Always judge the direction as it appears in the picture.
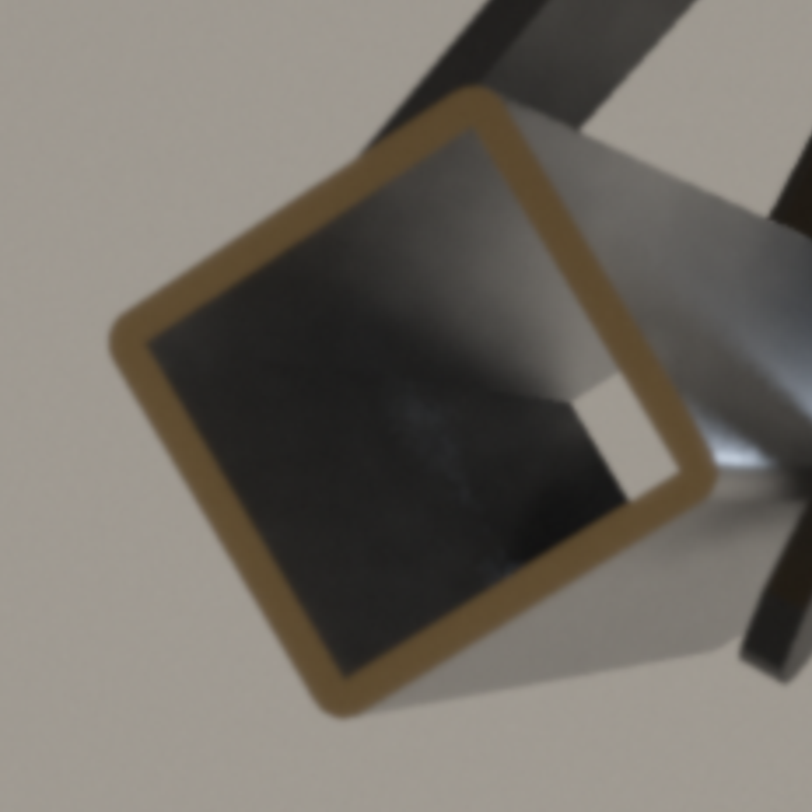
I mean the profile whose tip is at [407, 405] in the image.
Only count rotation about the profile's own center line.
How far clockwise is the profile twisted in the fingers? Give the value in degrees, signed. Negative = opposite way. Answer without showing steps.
29.5
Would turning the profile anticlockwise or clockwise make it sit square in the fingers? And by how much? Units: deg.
Anticlockwise, 29.5 degrees
